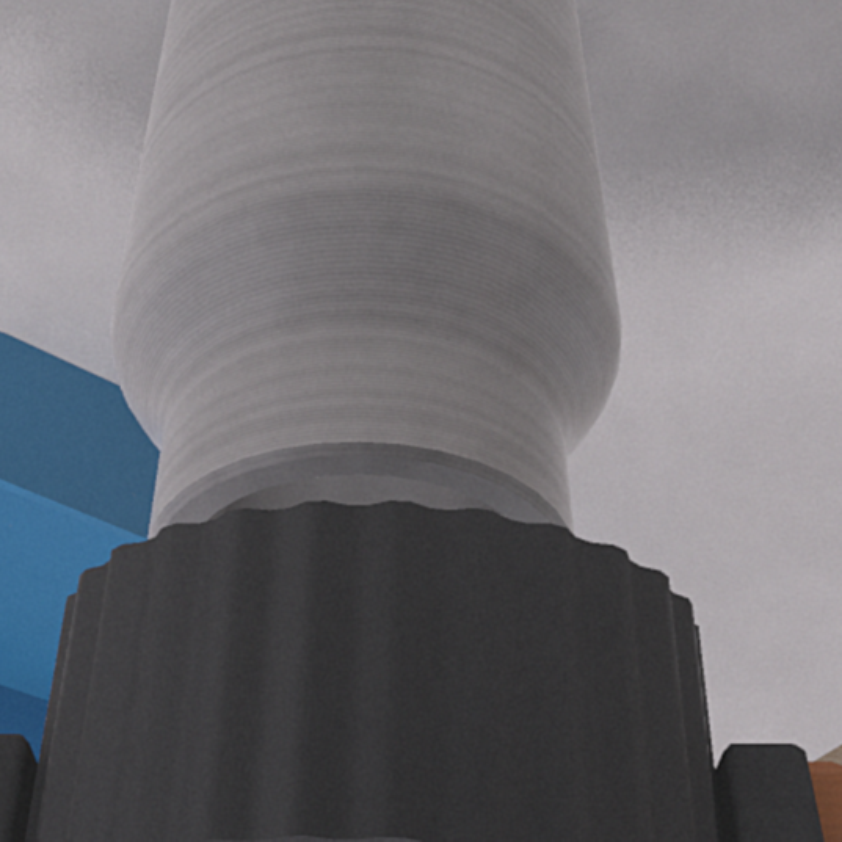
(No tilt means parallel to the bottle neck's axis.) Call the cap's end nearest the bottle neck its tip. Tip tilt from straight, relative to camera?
7° toward the camera.
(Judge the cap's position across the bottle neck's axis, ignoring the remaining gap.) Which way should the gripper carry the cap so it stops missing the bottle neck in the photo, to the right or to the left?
It should carry it to the left.
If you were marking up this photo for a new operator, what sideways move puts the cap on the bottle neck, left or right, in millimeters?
Left, 1.6 mm
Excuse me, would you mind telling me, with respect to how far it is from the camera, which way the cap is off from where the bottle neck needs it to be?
Too near the camera
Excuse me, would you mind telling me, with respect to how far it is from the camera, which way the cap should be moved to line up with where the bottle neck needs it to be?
Farther from the camera
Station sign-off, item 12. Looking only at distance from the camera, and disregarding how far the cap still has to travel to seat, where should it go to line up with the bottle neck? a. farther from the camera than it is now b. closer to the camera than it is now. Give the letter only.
a
